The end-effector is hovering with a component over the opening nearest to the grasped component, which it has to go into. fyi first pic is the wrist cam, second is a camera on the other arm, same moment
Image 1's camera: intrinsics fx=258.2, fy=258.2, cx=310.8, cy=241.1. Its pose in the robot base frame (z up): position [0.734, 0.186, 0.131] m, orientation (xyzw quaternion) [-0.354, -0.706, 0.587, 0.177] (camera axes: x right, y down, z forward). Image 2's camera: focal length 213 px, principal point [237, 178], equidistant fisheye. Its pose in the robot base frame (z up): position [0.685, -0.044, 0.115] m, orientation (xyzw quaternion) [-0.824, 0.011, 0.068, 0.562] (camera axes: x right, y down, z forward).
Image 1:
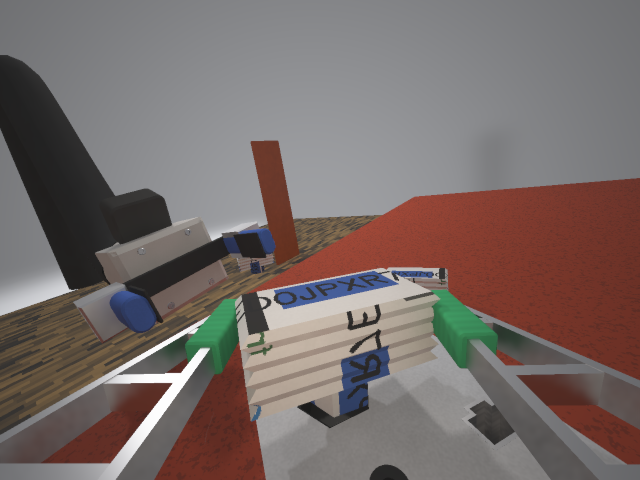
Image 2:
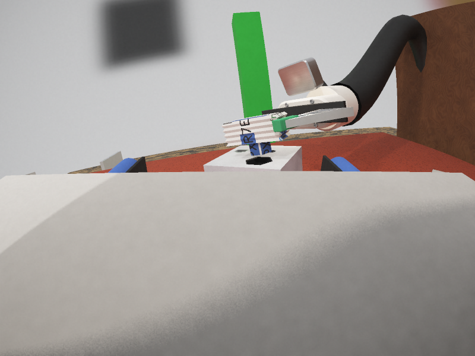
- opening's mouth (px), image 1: [333, 391]
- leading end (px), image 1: [337, 389]
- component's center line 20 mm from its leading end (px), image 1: [334, 330]
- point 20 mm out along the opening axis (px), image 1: [324, 339]
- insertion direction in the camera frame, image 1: [0.17, 0.95, 0.25]
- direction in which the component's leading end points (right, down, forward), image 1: [0.07, 0.97, 0.21]
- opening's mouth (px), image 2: [258, 160]
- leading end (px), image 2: [261, 152]
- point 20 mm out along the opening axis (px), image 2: [256, 138]
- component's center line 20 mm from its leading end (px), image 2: [256, 130]
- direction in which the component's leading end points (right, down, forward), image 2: [0.21, 0.93, 0.31]
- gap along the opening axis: 5.7 mm
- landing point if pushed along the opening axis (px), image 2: [261, 158]
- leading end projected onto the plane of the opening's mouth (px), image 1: [340, 404]

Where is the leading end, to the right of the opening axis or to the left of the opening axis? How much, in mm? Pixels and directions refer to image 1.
1.3 mm right

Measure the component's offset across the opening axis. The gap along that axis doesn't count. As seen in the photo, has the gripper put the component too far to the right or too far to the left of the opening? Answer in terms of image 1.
It has put it too far to the right.

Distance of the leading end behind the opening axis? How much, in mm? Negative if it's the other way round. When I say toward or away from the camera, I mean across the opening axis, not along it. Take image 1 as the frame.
-5.3

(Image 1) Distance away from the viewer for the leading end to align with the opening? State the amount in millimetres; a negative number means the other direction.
5.3

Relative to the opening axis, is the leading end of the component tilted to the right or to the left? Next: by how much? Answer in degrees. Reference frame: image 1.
6° left
